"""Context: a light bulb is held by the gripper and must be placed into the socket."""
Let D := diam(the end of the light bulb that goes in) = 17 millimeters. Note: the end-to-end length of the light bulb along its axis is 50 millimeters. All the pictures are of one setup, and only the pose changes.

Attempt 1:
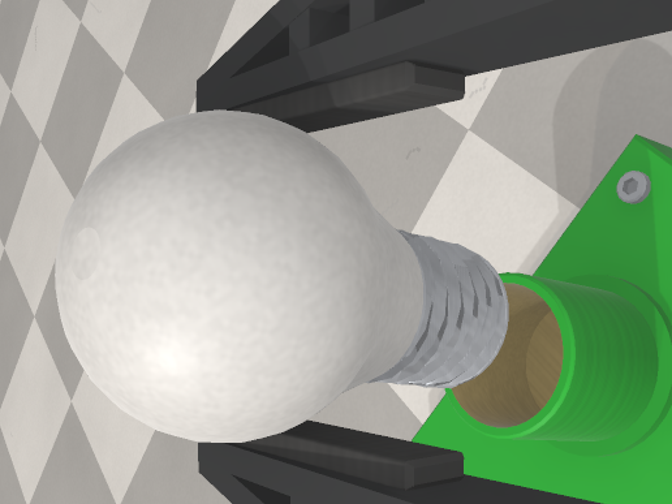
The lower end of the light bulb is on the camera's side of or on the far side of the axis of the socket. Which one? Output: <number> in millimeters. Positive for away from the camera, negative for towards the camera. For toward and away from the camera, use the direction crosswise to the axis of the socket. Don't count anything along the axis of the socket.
-1
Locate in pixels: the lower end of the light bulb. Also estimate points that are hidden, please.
[447, 316]
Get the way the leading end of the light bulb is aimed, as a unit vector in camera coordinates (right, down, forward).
[0.72, 0.11, 0.69]

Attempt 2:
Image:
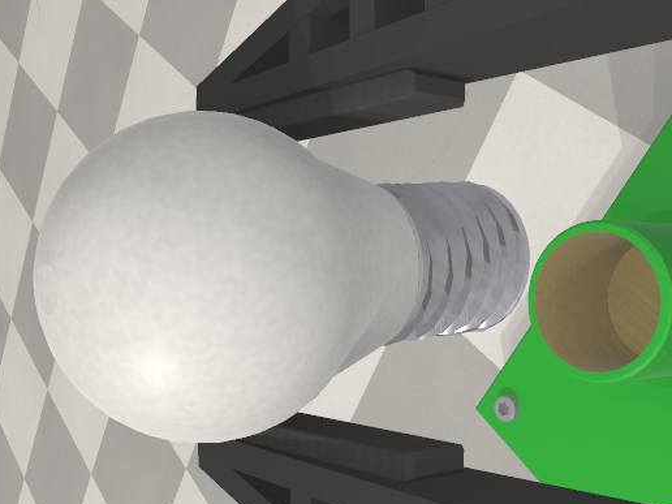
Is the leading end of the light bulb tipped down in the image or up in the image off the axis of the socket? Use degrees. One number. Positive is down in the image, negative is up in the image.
-4
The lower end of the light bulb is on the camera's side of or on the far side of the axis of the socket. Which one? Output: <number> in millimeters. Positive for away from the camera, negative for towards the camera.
-1
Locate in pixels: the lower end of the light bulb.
[472, 256]
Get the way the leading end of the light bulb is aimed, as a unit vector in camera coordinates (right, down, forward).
[0.82, -0.08, 0.57]

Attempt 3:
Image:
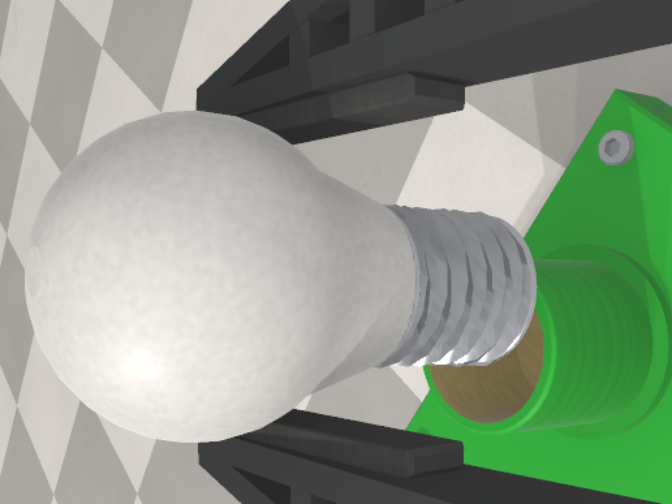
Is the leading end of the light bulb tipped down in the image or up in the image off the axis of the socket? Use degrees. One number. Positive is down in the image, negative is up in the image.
1
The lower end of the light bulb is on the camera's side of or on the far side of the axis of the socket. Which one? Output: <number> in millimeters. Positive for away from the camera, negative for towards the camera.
-5
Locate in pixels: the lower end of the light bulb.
[481, 289]
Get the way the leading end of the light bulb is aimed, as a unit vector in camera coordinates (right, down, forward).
[0.86, 0.02, 0.52]

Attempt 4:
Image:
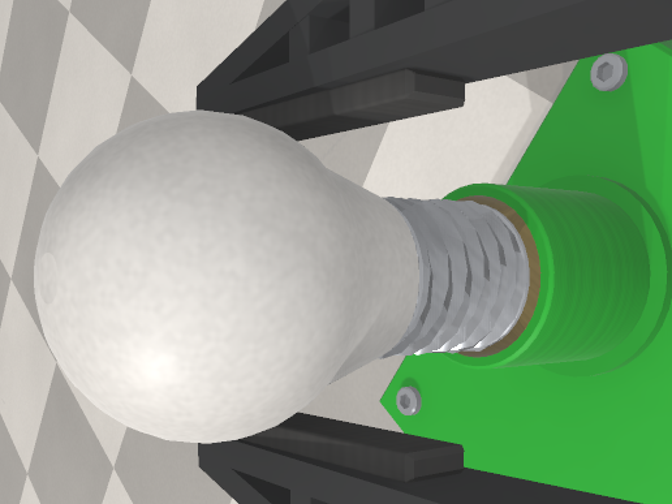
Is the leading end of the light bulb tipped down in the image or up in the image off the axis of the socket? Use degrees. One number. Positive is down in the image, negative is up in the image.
0
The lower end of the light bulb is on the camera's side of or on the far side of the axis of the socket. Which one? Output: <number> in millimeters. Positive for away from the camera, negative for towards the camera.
0
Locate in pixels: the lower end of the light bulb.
[472, 276]
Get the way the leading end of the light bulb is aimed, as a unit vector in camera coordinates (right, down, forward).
[0.82, -0.02, 0.57]

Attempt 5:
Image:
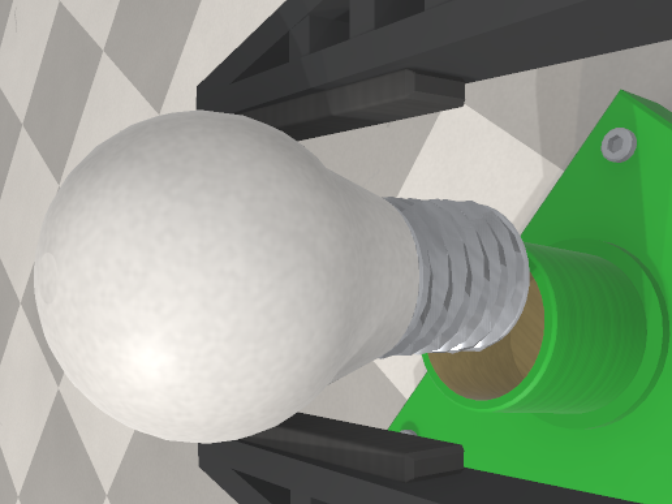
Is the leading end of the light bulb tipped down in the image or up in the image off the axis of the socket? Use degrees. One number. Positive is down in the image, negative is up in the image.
-6
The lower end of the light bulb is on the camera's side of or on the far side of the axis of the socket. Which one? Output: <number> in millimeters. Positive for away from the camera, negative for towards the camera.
-3
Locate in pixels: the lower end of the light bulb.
[472, 276]
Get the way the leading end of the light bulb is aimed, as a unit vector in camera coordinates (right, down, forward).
[0.82, -0.02, 0.57]

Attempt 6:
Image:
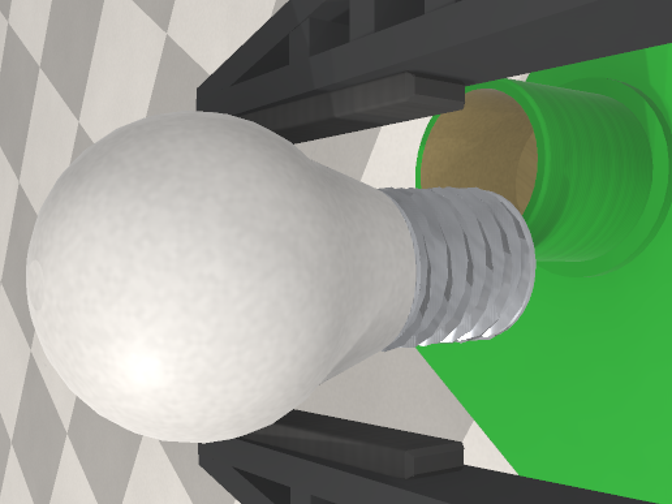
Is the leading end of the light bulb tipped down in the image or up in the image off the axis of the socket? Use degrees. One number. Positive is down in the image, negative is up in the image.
-3
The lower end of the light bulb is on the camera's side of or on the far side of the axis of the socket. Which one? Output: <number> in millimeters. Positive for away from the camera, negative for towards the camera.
-5
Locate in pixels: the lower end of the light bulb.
[479, 264]
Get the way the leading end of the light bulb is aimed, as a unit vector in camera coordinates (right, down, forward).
[0.85, -0.06, 0.52]
